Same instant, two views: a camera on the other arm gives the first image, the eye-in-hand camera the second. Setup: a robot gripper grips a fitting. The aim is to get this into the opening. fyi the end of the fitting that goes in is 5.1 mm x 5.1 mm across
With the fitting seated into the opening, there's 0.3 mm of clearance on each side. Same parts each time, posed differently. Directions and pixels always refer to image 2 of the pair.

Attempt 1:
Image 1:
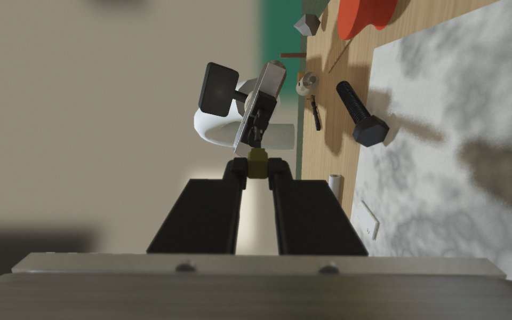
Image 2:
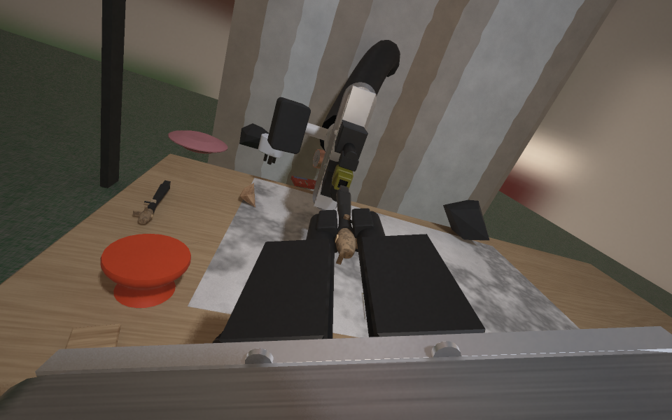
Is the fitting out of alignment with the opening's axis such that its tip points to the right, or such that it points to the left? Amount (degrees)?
0°
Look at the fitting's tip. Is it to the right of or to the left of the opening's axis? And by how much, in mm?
0 mm
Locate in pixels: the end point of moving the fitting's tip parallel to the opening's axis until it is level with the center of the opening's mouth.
[342, 184]

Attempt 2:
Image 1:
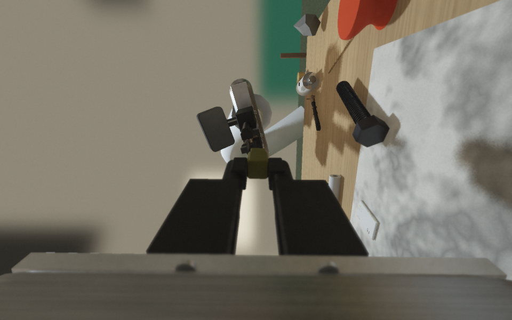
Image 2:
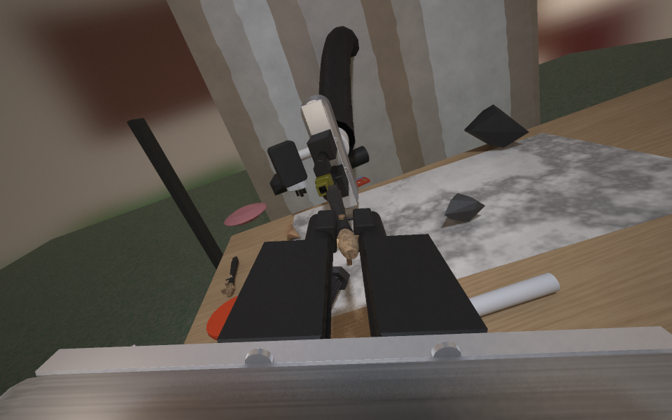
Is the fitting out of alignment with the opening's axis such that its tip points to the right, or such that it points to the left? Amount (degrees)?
8° left
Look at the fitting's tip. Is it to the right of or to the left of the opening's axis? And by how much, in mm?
6 mm right
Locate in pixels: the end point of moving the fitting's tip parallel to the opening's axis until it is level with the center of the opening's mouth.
[334, 169]
